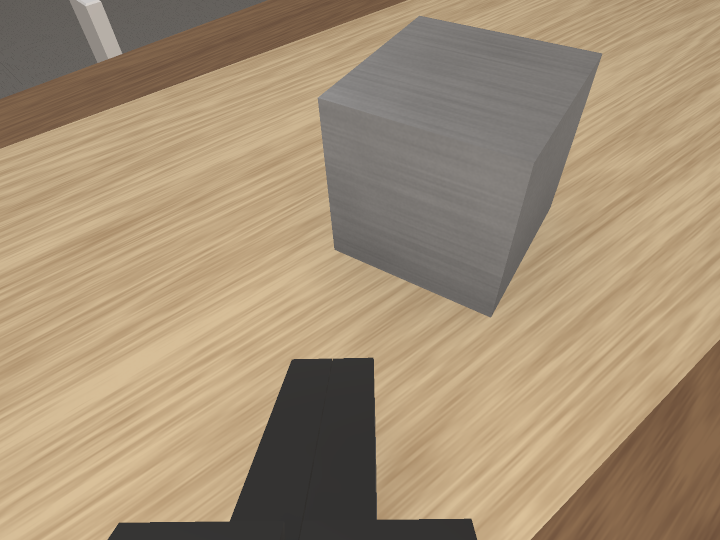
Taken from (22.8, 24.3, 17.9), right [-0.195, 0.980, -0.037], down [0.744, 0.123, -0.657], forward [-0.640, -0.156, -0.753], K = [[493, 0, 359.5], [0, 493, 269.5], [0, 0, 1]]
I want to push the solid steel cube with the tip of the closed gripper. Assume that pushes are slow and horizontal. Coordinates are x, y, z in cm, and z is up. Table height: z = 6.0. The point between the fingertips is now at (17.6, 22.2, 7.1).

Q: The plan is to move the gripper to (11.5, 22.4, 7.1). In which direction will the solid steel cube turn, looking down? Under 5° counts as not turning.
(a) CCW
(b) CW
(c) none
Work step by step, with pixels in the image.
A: The push goes from (334, 396) to (384, 221).
In the image, it goes mostly up.
The center of mass is at (454, 162). Projected to the push's height, it's at (448, 203).
The push's line passes left of the center of mass.
Pushing up, left of the center of mass, turns it clockwise.
Answer: b

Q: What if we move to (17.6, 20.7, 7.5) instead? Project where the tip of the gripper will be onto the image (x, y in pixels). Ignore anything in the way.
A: (267, 378)

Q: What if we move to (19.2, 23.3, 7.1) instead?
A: (367, 471)

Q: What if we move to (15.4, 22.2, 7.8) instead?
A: (352, 306)

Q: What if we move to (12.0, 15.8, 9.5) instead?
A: (161, 150)
